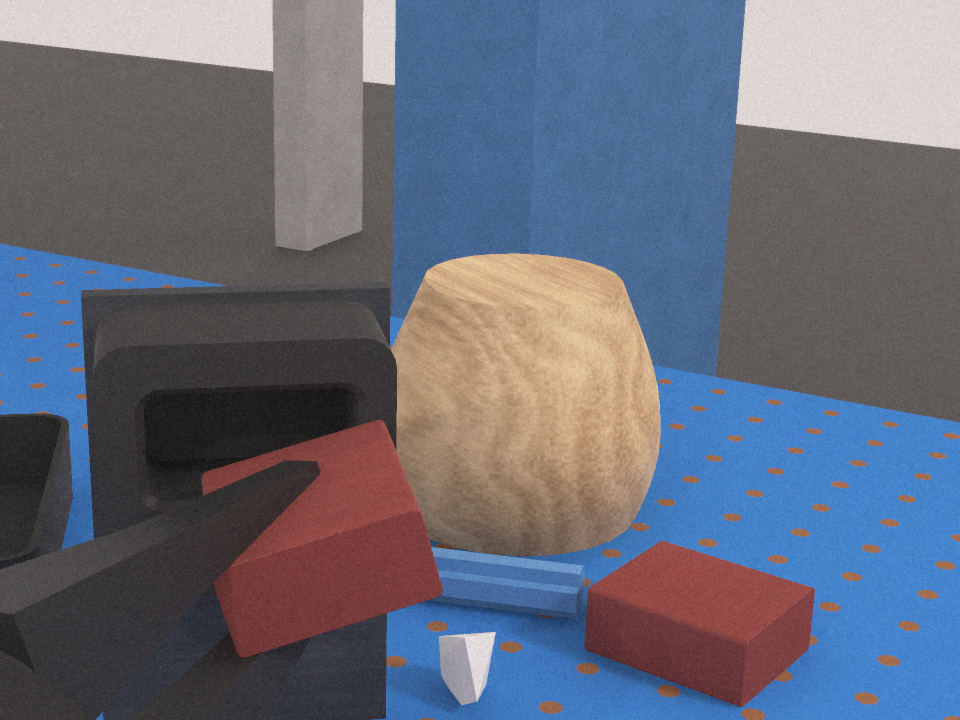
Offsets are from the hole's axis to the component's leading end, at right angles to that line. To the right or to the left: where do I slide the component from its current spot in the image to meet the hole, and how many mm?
To the left, 9 mm

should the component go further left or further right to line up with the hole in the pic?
further left

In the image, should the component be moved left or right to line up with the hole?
Left

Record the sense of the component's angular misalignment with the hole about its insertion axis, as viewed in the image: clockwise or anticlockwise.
anticlockwise

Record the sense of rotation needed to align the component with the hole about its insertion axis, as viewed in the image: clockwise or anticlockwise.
clockwise

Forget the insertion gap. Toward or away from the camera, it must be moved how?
Toward the camera

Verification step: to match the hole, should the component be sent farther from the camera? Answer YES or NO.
NO

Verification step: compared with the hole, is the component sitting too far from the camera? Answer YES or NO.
YES
